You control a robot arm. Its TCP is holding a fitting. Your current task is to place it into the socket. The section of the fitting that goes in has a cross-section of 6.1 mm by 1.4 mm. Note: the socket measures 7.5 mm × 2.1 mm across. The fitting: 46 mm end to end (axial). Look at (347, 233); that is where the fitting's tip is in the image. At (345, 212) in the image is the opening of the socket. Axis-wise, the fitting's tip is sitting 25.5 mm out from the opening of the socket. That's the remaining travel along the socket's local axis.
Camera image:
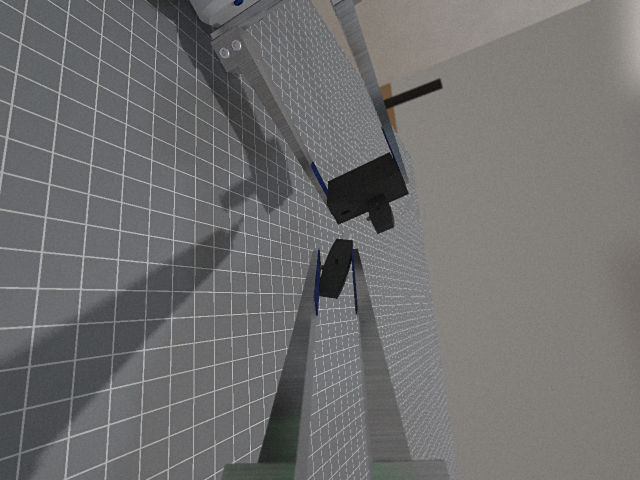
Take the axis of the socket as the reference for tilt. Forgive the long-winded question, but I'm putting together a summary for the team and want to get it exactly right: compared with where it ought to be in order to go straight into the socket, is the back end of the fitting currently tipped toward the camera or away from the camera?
Away
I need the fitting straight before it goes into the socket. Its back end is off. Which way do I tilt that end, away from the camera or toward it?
Toward the camera.
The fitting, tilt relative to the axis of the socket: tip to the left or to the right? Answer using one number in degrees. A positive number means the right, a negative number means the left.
14
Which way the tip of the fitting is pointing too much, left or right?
It points too much to the right.
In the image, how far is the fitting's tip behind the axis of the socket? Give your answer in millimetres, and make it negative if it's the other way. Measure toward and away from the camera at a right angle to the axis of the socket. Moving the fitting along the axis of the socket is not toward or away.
1
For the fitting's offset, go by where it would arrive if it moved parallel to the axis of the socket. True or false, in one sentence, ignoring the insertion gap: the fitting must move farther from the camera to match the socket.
False, it must not move farther from the camera.
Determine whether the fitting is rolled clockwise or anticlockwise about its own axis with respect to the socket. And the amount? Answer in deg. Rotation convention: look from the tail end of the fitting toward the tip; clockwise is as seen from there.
Hard to tell from this view: probably between 31 degrees clockwise and 2 degrees clockwise. I'd look again from closer, or from another side.
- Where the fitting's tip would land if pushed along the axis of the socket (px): (345, 214)
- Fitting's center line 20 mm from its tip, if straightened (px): (348, 252)
